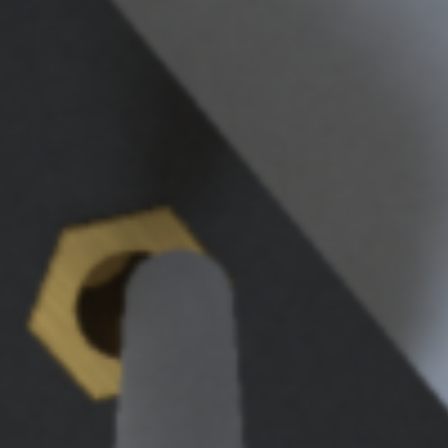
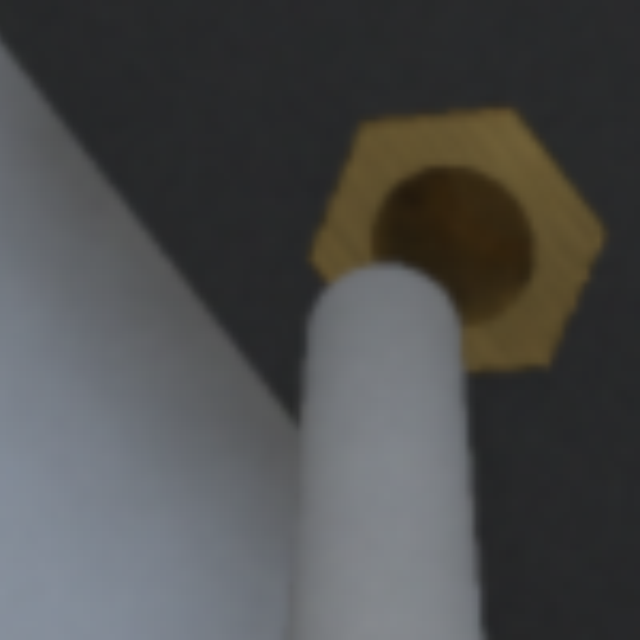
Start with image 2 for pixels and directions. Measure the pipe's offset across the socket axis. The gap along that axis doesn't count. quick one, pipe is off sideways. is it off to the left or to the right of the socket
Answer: to the left
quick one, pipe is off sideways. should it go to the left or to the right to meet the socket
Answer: to the right
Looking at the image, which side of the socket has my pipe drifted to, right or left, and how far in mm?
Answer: Left, 2.4 mm
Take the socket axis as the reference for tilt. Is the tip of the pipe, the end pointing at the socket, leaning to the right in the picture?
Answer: No
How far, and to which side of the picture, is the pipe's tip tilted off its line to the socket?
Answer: 13° to the left
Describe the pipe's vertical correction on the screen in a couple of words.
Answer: Move it up
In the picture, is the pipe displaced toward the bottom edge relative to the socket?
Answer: Yes
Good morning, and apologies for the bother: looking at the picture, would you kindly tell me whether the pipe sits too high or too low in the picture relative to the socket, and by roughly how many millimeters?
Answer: Too low, by 3.7 mm
